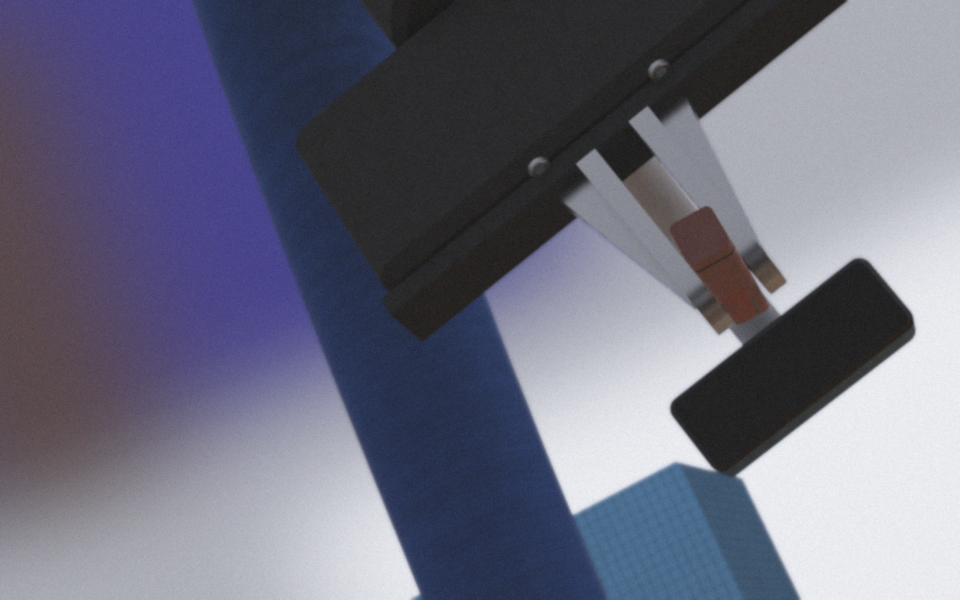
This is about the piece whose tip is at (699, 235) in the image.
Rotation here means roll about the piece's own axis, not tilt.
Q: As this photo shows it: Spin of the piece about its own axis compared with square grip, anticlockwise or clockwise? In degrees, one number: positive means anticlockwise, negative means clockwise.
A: -10

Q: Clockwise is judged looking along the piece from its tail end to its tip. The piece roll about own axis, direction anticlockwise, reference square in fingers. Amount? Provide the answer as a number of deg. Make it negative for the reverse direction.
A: +10

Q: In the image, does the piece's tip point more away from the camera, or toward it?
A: Toward

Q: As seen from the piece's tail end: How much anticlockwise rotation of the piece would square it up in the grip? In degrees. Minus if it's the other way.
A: -10

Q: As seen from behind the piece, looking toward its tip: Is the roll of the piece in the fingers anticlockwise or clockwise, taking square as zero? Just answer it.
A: Anticlockwise
